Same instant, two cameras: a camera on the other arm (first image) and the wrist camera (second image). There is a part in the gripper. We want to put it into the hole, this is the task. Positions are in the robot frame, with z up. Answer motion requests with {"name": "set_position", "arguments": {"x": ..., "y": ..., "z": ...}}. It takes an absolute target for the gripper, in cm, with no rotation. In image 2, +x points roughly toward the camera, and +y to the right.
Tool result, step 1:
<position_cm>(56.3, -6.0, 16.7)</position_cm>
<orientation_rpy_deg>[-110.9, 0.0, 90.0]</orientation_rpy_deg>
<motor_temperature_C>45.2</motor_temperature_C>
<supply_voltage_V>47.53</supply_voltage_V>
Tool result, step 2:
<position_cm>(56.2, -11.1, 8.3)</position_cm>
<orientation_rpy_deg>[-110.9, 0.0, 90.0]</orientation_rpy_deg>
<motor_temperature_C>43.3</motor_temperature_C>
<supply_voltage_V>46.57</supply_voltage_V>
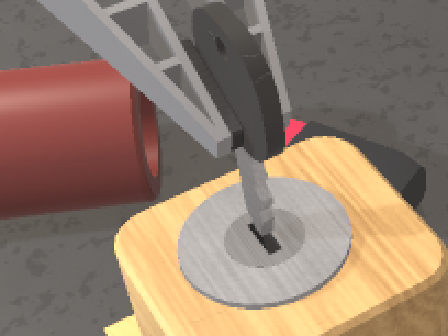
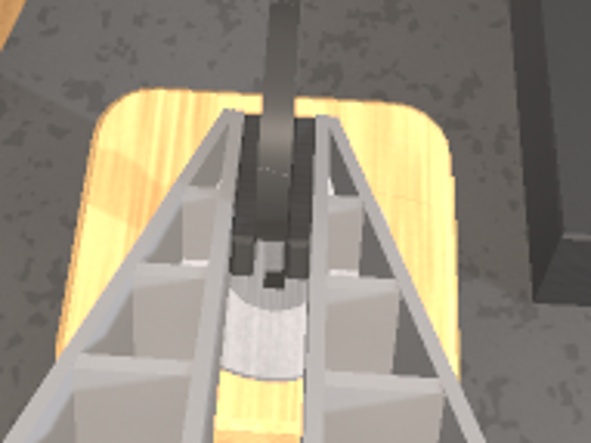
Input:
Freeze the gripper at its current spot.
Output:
{"name": "set_position", "arguments": {"x": 56.2, "y": -11.1, "z": 8.3}}
